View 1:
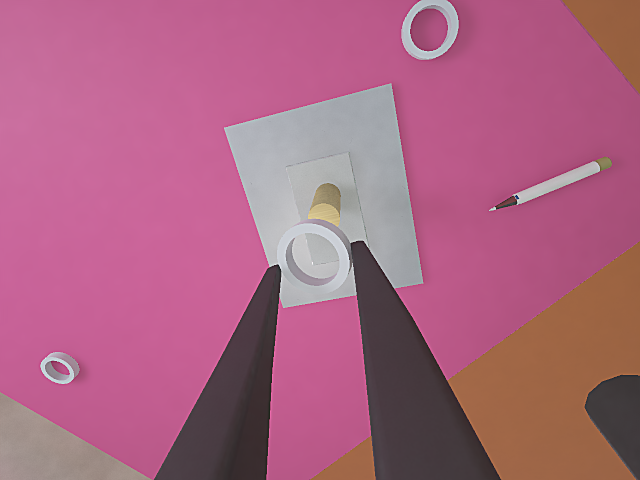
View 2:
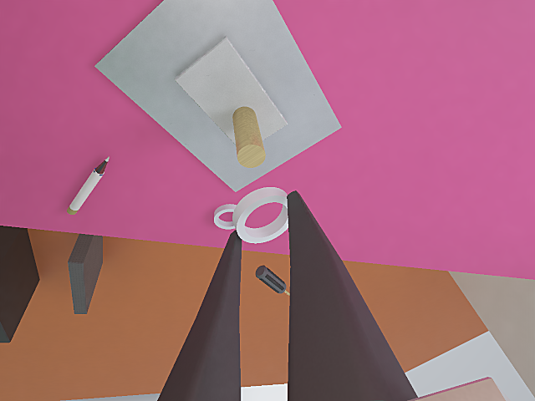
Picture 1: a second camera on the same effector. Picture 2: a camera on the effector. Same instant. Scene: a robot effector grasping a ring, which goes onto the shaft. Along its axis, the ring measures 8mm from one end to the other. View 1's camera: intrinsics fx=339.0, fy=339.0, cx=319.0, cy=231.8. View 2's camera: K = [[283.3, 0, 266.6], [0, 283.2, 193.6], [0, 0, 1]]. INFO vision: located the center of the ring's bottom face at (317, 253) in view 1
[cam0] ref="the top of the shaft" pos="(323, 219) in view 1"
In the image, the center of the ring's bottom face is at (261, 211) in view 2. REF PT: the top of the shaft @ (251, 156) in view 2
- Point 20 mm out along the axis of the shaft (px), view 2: (254, 174)
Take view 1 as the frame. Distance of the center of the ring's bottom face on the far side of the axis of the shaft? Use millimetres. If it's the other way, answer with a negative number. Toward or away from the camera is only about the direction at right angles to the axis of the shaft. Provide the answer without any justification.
-0.4
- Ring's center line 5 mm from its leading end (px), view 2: (264, 217)
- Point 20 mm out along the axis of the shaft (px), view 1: (321, 229)
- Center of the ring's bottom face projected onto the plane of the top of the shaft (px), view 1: (323, 218)
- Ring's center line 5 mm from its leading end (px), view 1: (314, 257)
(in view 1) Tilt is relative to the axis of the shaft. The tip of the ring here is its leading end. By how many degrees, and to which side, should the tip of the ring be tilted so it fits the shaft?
14° to the left
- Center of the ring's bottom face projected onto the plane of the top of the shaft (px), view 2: (251, 157)
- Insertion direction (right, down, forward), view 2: [-0.15, -0.68, 0.71]
